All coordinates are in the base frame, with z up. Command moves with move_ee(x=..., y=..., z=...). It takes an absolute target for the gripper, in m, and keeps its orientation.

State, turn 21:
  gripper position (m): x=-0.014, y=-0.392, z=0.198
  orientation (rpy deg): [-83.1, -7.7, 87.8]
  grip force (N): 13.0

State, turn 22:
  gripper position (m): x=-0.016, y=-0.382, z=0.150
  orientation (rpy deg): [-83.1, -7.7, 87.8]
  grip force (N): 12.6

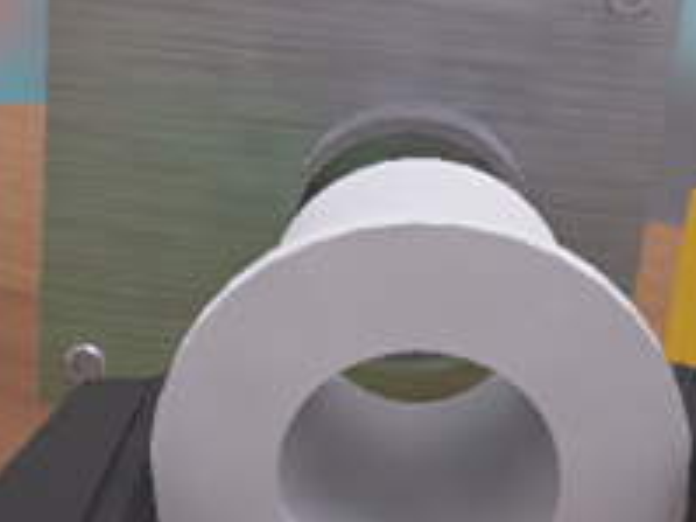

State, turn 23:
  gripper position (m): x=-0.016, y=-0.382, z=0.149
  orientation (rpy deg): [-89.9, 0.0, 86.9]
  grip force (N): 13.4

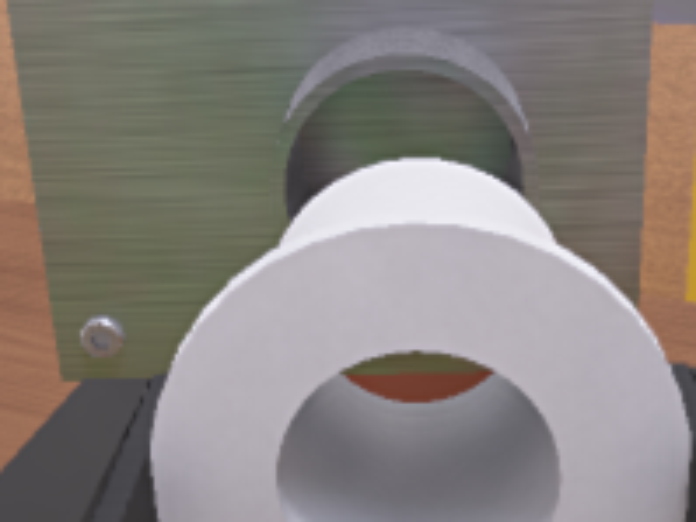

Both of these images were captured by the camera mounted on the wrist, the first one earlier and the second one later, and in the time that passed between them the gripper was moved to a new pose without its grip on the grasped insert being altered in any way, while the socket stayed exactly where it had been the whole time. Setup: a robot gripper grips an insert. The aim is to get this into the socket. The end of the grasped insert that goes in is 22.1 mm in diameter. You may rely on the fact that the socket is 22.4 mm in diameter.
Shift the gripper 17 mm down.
move_ee(x=-0.016, y=-0.382, z=0.132)

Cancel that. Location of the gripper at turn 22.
x=-0.016, y=-0.382, z=0.150
